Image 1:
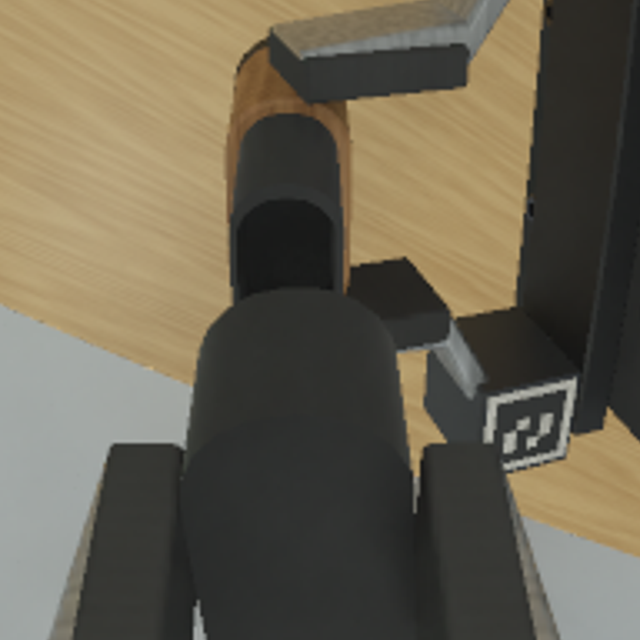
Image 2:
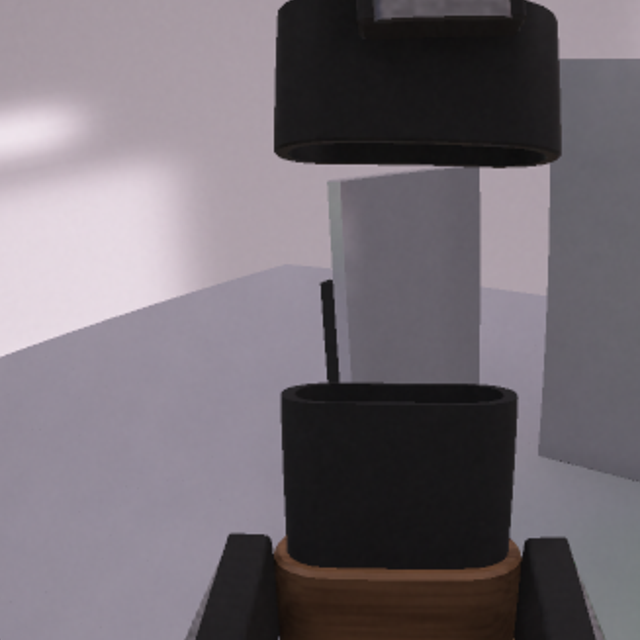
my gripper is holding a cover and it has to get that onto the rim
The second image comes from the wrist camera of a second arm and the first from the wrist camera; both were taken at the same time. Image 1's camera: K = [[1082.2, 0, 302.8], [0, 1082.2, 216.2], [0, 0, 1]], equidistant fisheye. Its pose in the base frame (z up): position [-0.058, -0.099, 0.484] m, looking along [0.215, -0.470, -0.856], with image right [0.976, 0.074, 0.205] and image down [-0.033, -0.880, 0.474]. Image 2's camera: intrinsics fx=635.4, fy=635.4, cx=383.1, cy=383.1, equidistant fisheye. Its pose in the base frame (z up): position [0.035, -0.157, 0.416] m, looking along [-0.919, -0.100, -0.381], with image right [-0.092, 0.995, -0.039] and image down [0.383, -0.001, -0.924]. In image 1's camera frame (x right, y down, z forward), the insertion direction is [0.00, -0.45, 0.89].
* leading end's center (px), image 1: [304, 447]
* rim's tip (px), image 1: [287, 301]
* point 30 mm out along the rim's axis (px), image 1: [283, 479]
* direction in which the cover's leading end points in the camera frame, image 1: [0.00, -0.45, 0.89]
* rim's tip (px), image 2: [399, 392]
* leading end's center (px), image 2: [418, 154]
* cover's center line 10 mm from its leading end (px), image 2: [418, 72]
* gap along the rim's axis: 28.0 mm
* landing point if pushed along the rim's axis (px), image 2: [416, 396]
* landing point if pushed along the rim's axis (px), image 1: [303, 285]

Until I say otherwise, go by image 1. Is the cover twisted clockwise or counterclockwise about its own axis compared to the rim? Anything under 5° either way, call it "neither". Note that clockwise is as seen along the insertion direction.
neither

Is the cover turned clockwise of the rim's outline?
No.

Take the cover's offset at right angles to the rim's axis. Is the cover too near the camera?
Yes

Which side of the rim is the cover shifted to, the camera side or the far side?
The camera side, 2.1 mm.

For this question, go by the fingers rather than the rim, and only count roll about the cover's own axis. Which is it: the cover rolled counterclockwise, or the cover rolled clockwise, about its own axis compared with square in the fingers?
counterclockwise

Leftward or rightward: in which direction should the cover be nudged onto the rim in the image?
Leftward

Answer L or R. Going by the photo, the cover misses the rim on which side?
R

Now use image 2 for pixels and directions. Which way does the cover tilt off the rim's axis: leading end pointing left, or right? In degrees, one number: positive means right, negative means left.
0

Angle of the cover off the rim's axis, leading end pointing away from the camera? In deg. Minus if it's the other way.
0

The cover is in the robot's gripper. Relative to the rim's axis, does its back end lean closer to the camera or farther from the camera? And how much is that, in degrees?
0°
